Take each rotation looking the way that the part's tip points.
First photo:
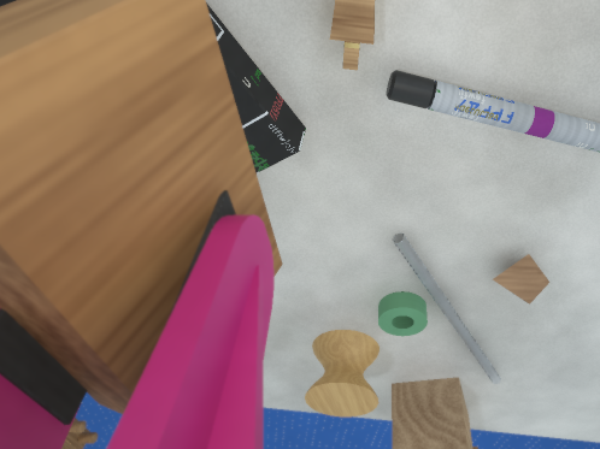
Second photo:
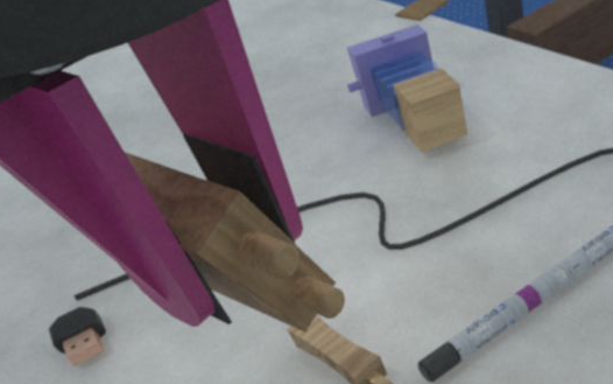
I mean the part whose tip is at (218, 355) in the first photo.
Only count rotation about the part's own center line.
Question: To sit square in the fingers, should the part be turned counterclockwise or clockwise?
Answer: Counterclockwise
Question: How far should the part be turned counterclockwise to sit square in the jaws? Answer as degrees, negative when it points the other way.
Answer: 19
